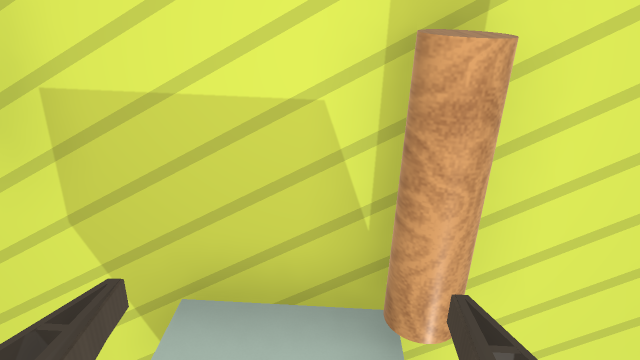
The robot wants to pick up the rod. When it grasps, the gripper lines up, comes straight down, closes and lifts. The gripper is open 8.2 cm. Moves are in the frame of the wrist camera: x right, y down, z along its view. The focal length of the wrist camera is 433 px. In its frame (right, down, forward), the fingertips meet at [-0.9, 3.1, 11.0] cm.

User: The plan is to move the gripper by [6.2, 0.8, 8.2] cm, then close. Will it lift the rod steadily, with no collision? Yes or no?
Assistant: Yes

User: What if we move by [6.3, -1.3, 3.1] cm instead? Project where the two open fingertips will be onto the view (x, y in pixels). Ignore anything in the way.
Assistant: [360, 228] and [613, 239]

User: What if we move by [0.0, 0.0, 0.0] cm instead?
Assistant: [126, 292] and [448, 308]

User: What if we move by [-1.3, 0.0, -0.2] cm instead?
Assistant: [69, 295] and [397, 310]

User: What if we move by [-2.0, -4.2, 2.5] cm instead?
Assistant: [98, 139] and [359, 149]

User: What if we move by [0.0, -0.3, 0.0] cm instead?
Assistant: [126, 282] and [448, 297]

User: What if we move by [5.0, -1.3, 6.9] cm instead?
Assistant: [322, 219] and [521, 227]

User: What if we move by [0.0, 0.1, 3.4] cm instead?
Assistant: [172, 269] and [417, 281]
